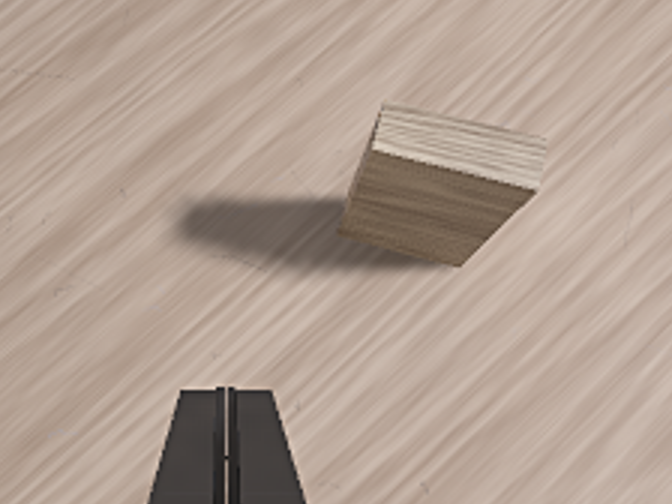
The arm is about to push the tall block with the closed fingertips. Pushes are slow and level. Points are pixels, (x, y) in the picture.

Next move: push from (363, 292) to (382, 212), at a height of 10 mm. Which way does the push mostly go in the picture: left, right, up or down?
up

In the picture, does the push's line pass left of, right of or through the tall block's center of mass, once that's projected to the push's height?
Left of it

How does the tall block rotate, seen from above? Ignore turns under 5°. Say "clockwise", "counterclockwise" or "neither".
clockwise
